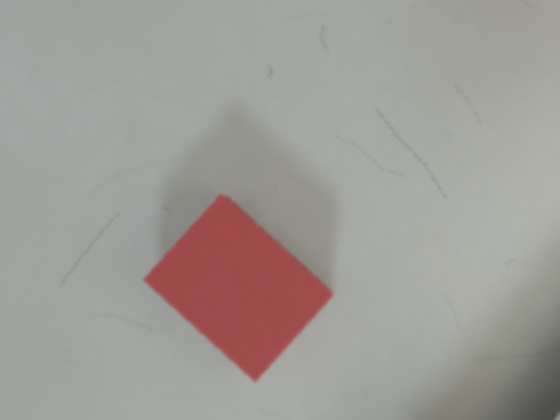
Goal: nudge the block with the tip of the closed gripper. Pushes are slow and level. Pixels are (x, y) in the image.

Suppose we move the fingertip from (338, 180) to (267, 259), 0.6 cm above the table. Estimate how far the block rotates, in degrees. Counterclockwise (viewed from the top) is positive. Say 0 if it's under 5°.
0
